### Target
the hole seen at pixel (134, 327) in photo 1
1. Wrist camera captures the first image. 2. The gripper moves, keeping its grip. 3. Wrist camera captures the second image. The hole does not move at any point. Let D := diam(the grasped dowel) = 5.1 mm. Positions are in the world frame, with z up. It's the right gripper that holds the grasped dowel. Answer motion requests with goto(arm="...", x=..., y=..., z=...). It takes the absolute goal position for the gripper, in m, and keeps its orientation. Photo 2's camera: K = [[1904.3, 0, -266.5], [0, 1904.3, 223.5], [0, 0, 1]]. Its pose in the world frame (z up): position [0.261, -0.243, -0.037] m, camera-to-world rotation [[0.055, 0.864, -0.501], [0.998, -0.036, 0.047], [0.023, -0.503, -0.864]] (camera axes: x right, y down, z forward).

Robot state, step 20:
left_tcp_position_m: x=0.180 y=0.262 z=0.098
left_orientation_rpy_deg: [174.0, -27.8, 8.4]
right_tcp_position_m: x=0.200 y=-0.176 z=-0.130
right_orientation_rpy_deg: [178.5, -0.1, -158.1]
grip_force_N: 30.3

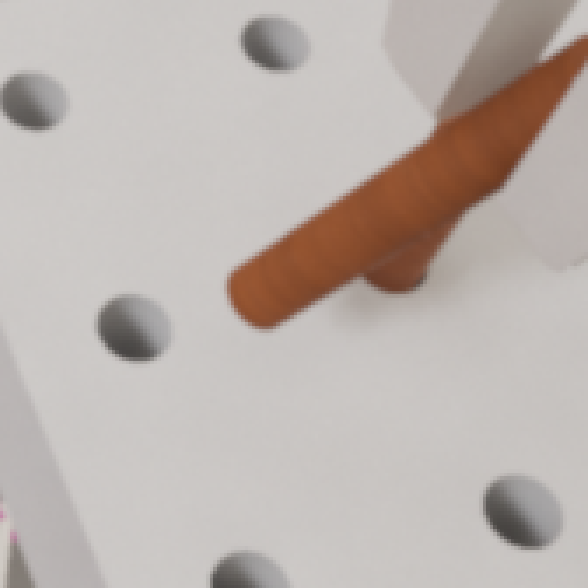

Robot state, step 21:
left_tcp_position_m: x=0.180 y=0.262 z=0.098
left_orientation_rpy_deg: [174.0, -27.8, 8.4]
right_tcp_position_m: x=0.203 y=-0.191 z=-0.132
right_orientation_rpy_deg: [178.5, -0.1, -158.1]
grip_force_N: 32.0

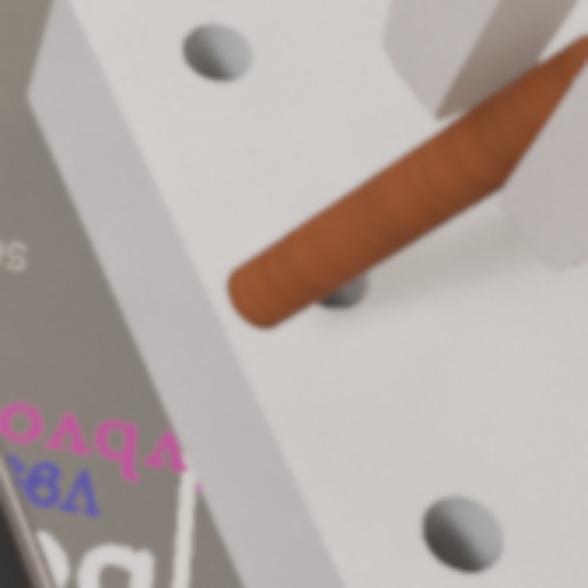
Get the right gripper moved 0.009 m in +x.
goto(arm="right", x=0.212, y=-0.191, z=-0.132)
